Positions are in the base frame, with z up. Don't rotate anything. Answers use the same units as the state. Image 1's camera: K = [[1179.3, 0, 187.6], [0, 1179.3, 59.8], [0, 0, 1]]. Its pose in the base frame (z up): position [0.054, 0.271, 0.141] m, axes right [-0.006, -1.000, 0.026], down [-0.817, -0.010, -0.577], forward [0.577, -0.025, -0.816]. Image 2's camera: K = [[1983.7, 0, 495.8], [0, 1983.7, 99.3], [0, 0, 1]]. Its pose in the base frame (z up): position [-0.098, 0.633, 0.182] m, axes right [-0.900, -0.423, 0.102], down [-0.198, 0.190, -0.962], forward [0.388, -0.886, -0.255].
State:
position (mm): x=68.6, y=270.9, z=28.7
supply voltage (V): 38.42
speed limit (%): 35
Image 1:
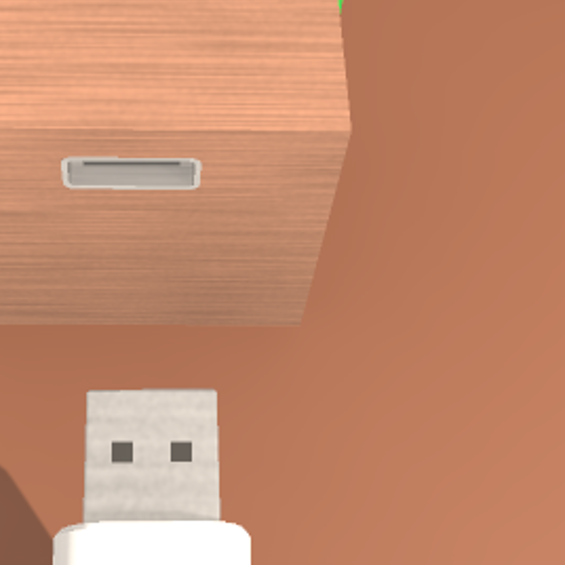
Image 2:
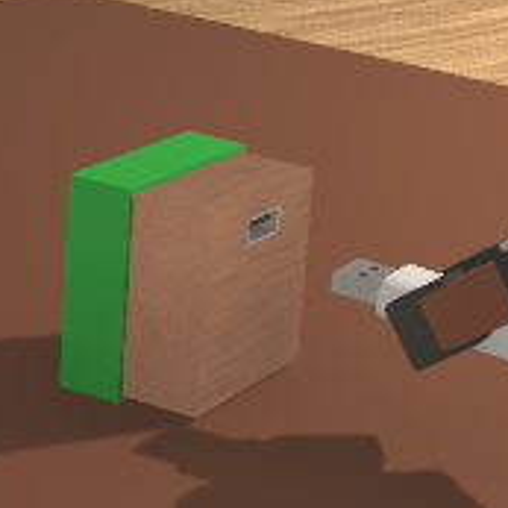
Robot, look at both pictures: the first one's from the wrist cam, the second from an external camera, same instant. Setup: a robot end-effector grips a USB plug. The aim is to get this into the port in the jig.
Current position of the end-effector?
x=68.6, y=270.9, z=28.7
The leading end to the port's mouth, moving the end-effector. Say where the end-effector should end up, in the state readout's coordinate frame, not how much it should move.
x=88.5, y=273.2, z=35.6
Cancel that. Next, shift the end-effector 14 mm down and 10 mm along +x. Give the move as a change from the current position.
x=10.0, y=0.0, z=-14.0
